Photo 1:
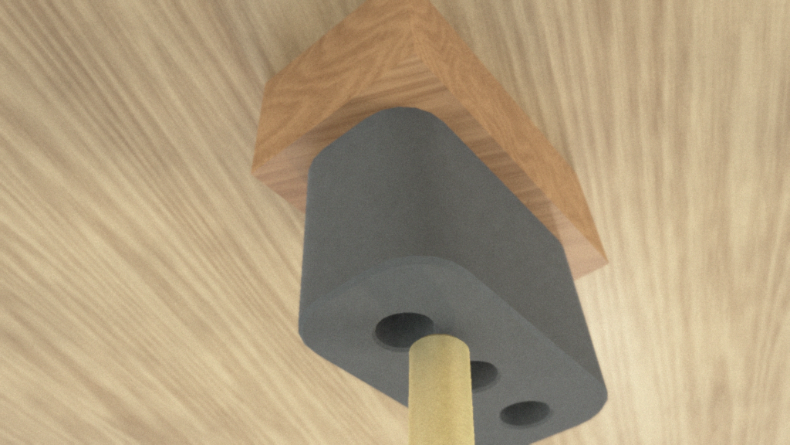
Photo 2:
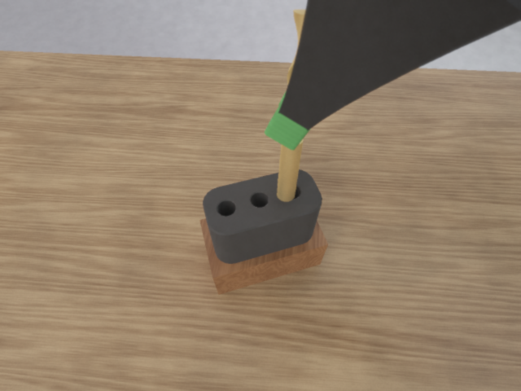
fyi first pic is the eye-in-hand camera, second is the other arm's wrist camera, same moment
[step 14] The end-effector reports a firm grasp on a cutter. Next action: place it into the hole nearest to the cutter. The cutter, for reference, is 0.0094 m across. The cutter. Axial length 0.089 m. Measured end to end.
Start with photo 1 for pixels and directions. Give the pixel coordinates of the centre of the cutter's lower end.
[439, 347]

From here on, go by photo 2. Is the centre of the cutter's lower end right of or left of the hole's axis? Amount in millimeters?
3 mm left

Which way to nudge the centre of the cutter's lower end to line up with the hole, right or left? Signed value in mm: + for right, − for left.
3

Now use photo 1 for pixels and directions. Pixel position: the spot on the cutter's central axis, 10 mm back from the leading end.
[440, 404]

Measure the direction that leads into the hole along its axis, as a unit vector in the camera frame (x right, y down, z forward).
[-0.05, -0.71, 0.71]

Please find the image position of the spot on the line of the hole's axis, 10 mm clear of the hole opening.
[409, 389]

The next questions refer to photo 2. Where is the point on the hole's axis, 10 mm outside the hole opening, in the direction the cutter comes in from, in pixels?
[293, 179]

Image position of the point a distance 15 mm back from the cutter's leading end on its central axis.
[287, 176]

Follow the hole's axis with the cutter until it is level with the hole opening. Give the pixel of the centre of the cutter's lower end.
[285, 197]

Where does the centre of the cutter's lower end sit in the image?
[285, 195]

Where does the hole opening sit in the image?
[291, 191]

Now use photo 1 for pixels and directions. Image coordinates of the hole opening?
[405, 333]

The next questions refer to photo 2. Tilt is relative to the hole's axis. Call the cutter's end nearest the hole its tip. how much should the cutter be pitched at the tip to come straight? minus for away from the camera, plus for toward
-4°

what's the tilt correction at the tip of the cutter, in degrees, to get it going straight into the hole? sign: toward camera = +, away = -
-4°

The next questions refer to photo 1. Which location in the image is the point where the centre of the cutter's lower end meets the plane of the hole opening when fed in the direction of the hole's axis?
[438, 337]

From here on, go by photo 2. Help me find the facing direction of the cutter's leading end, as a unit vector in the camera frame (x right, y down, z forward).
[-0.01, 0.63, 0.77]

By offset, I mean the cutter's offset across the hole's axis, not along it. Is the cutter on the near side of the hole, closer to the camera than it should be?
Yes

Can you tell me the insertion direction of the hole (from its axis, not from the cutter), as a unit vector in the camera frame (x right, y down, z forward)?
[0.00, 0.57, 0.82]

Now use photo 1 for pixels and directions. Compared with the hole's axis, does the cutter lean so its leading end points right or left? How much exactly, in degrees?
4° right

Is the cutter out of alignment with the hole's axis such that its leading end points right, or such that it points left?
right

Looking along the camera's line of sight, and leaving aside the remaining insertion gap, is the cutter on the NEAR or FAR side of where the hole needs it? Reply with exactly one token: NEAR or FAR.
FAR
